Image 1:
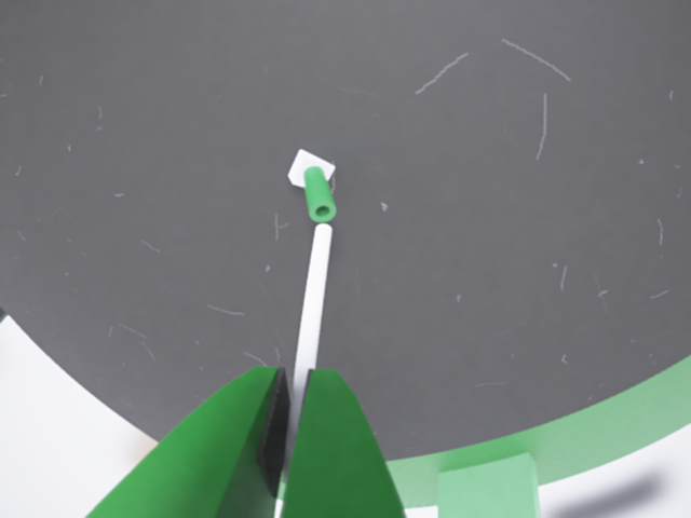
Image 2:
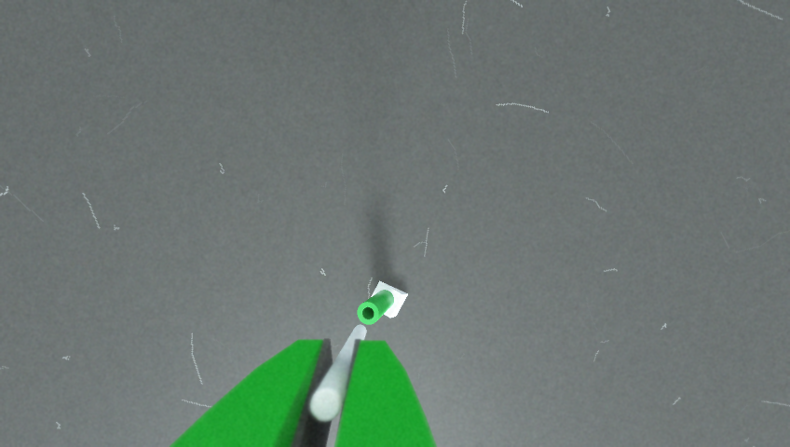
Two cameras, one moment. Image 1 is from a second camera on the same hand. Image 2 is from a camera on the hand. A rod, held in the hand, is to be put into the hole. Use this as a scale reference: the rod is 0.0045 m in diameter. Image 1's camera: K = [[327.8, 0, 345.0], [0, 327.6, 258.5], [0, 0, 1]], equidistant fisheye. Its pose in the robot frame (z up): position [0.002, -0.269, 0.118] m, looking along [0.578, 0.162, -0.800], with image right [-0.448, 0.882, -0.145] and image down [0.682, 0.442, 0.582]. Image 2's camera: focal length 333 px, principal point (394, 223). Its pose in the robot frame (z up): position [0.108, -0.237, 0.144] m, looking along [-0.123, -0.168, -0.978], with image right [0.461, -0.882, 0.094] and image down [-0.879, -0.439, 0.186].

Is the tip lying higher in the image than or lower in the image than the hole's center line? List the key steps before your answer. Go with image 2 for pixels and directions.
Tip at (360, 331), hole at (368, 313)
Gap along the axis ≈ 11.9 mm
Pushed straight in, it lands at (370, 321)
Its miss has a component of 7.7 px toward the bottom of the picture
Scale that way ≈ 2.59 px/mm
Offset = 7.7 / 2.59 = 3.0 mm
Answer: lower
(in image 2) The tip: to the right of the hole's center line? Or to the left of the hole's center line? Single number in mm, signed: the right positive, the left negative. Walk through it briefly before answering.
Tip at (360, 331), hole at (368, 313)
Gap along the axis ≈ 11.9 mm
Pushed straight in, it lands at (370, 321)
Its miss has a component of 3.0 px to the right
Scale that way ≈ 2.48 px/mm
Offset = 3.0 / 2.48 = 1.2 mm
Answer: 1.2
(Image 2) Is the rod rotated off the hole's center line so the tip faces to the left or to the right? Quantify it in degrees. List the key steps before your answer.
Tip at (360, 331)
50 mm back along its center line: (342, 370)
If it were straight, that would be at (275, 409)
The difference has a component of 61.1 px to the right
At about 4.5 px/mm, that's 61.1 / 4.5 = 13.6 mm
Its back end leans asin(13.6 / 50) = 16° that way, so its tip points to the left
Answer: left, 16°
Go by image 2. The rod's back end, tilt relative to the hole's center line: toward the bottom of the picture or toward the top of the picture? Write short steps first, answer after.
Tip at (360, 331)
50 mm back along its center line: (342, 370)
If it were straight, that would be at (275, 409)
The difference has a component of 41.1 px toward the top of the picture
At about 4.9 px/mm, that's 41.1 / 4.9 = 8.4 mm
Its back end leans asin(8.4 / 50) = 10° that way, so its tip points toward the bottom of the picture
Answer: up
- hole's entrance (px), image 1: (322, 211)
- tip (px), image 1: (324, 228)
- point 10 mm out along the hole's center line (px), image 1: (327, 231)
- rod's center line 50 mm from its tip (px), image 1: (301, 402)
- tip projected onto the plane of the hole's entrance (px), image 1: (318, 205)
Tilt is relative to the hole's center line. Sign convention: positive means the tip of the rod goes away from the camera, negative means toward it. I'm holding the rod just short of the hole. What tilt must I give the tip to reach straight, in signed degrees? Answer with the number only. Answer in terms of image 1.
8
